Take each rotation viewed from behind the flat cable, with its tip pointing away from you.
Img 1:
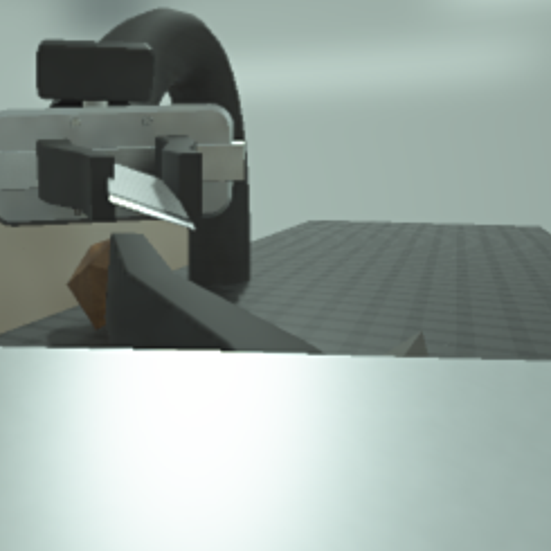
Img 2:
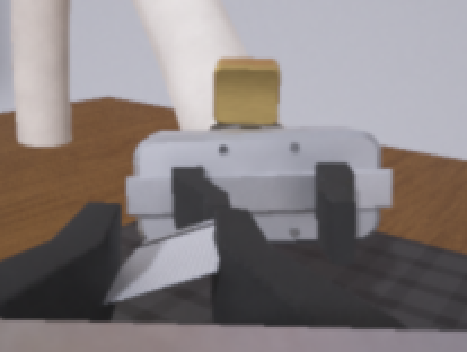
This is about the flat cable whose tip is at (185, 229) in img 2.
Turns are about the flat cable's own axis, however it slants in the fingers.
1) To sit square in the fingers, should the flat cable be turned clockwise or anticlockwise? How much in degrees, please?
20.3° clockwise

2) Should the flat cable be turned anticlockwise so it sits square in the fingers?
no
